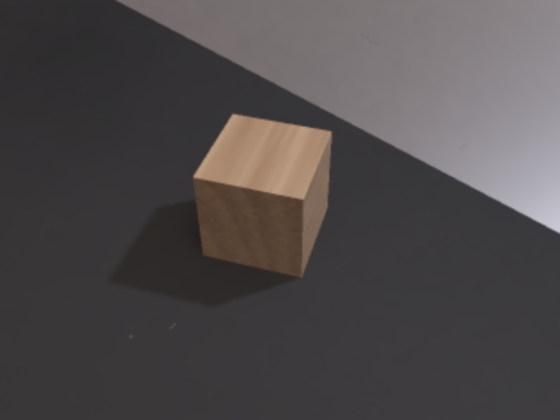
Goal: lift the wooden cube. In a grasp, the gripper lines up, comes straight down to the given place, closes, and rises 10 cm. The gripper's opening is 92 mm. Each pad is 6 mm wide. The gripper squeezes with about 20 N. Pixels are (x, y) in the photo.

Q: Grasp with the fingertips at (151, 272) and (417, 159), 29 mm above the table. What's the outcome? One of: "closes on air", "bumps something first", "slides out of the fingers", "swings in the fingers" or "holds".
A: slides out of the fingers
